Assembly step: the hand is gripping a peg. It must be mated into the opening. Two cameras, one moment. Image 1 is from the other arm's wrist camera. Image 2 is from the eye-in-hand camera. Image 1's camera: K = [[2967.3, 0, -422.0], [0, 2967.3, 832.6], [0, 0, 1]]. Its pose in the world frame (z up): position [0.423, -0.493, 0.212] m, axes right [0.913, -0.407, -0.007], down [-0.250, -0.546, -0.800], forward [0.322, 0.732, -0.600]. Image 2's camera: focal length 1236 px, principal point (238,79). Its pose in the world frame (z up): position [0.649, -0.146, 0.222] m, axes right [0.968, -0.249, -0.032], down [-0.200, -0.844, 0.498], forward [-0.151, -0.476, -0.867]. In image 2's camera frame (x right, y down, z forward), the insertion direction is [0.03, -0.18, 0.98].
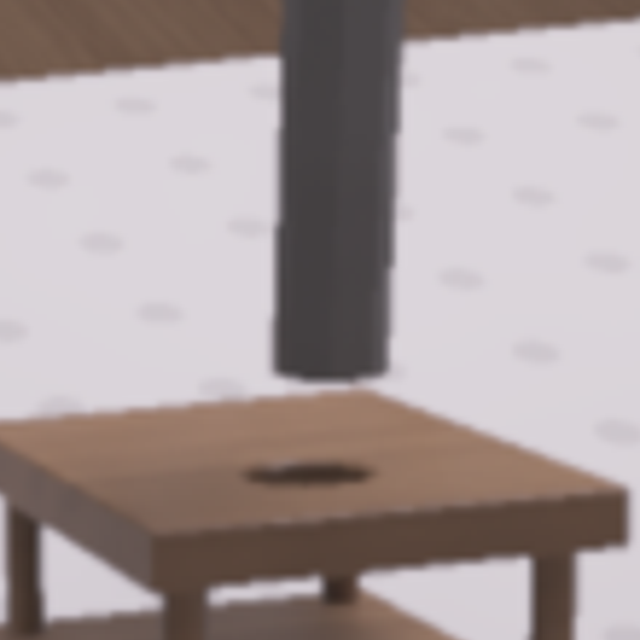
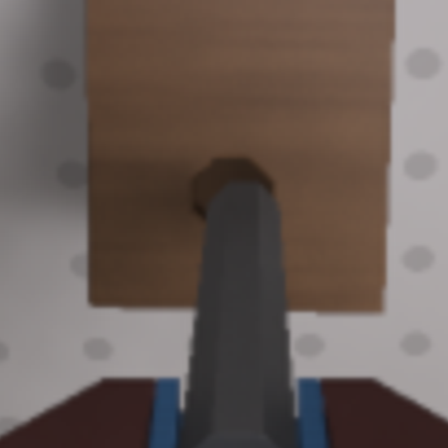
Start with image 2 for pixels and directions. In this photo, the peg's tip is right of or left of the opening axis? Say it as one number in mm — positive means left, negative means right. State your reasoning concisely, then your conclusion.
Leading end at (243,216), opening at (232,197)
Gap along the axis ≈ 10.6 mm
Pushed straight in, it lands at (245,198)
Its miss has a component of 13.0 px right
Scale that way ≈ 5.76 px/mm
Offset = 13.0 / 5.76 = 2.3 mm
So: -2.3

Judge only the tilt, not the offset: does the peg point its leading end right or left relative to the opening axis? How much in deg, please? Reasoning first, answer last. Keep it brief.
Leading end at (243,216)
50 mm back along its center line: (241,335)
If it were straight, that would be at (233,332)
The difference has a component of 7.8 px right
At about 7.98 px/mm, that's 7.8 / 7.98 = 1.0 mm
Its tail end leans asin(1.0 / 50) = 1° that way, so its leading end points left
So: left, 1°
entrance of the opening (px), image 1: (308,472)
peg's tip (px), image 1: (329,375)
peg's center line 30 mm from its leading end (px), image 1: (340,92)
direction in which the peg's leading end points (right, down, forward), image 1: [0.04, 0.95, 0.31]
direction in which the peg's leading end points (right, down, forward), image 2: [0.01, -0.19, 0.98]
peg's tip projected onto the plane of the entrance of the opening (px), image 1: (328,471)
